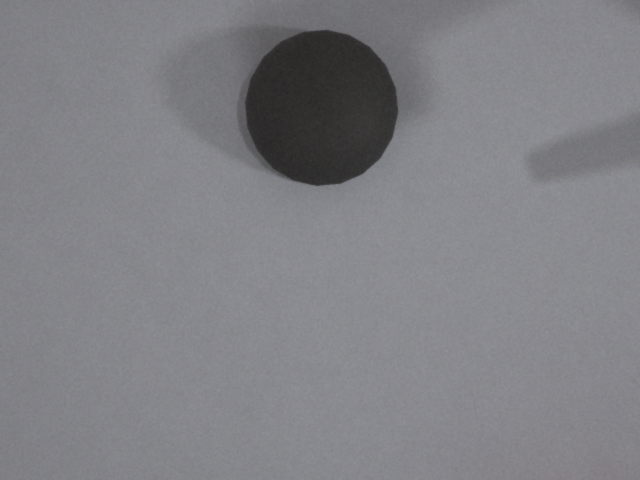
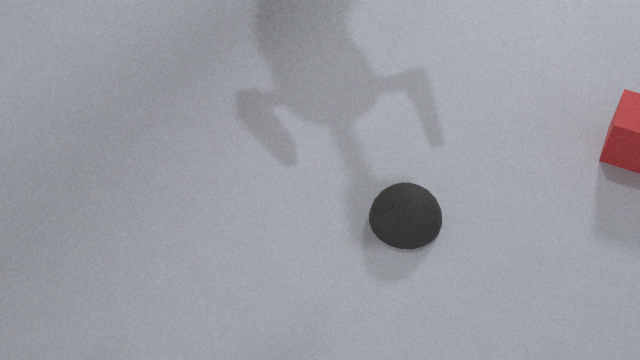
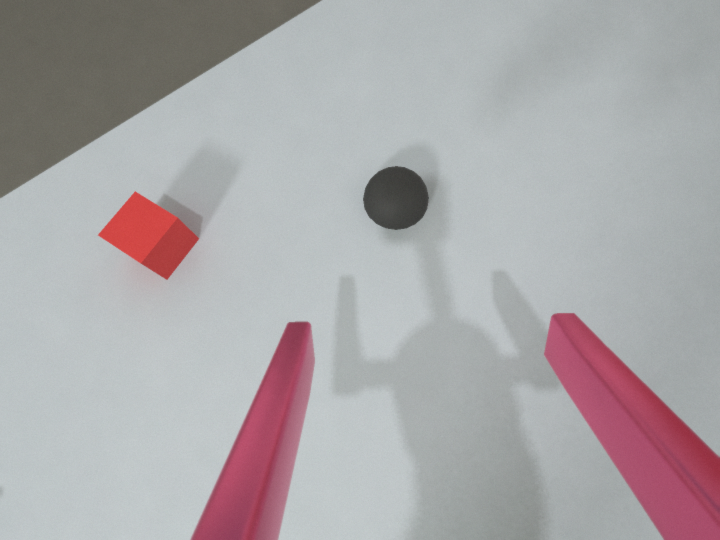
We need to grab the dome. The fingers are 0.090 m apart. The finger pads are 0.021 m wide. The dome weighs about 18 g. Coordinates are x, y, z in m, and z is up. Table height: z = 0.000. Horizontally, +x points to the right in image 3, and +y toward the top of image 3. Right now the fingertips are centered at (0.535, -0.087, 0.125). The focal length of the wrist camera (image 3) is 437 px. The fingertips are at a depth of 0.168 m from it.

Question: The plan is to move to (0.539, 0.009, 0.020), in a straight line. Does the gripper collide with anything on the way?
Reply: No.
